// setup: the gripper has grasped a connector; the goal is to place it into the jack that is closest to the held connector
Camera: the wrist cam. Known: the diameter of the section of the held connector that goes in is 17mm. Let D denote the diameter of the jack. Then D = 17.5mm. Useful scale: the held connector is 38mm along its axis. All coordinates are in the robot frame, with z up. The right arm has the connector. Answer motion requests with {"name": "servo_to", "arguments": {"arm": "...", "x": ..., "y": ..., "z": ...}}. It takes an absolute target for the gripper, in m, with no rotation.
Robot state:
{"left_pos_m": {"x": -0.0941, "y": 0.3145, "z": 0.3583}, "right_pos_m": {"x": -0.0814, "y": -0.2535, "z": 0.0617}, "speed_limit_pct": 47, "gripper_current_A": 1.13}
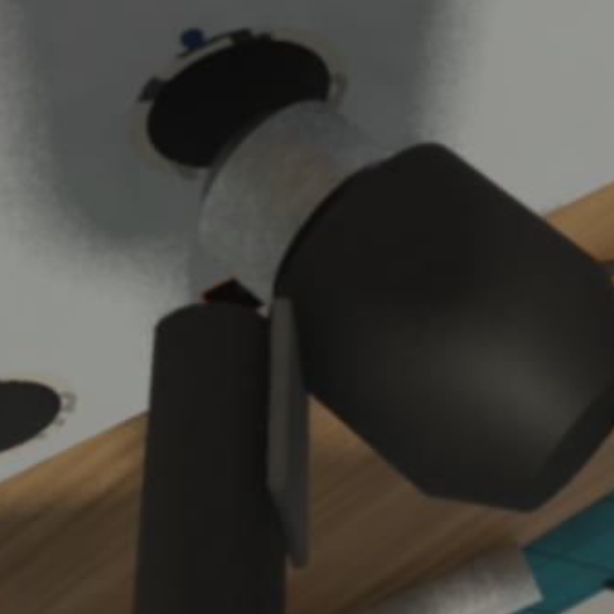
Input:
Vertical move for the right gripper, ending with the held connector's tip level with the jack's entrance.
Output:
{"name": "servo_to", "arguments": {"arm": "right", "x": -0.0814, "y": -0.2535, "z": 0.0554}}
